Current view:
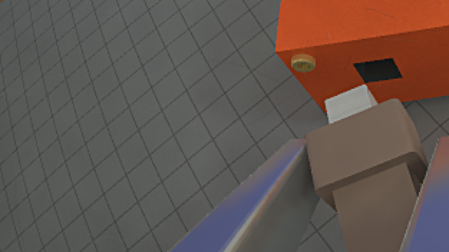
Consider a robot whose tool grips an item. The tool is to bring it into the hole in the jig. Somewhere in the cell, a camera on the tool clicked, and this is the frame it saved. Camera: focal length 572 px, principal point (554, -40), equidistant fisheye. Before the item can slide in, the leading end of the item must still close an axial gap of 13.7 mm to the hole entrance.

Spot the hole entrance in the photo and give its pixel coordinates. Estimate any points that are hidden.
(378, 70)

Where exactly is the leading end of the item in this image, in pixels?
(353, 104)

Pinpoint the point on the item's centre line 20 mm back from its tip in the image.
(372, 173)

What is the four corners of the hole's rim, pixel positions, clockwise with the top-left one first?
(352, 63), (392, 57), (403, 77), (365, 83)

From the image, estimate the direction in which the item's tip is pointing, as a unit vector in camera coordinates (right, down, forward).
[-0.42, -0.58, 0.70]

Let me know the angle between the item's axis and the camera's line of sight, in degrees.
51

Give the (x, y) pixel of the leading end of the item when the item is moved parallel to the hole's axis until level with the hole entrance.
(353, 54)

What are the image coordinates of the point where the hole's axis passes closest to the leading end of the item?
(379, 118)

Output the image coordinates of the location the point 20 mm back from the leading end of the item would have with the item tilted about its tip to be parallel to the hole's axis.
(355, 184)

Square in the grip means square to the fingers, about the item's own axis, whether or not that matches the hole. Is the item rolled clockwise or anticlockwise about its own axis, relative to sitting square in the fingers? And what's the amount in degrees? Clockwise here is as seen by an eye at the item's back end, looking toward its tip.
3 degrees anticlockwise

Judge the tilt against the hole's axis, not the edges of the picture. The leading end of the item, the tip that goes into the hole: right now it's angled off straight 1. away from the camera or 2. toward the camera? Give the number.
1

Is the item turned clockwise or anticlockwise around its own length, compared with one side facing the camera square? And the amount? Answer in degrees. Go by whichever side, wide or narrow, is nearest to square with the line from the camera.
14 degrees anticlockwise

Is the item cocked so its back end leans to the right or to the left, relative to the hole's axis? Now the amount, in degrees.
11 degrees right

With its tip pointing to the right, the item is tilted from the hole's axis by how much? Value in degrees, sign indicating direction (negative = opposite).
-11

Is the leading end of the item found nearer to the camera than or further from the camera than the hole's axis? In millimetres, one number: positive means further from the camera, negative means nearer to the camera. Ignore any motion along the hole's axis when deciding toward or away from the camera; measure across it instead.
-8

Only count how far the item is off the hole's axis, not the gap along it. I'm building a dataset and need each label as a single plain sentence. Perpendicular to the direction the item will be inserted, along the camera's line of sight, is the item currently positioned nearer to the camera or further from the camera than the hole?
It is positioned nearer to the camera.

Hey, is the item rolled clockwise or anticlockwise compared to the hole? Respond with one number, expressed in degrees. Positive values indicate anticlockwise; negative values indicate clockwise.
3

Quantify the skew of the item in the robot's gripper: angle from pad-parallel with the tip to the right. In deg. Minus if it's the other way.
-22
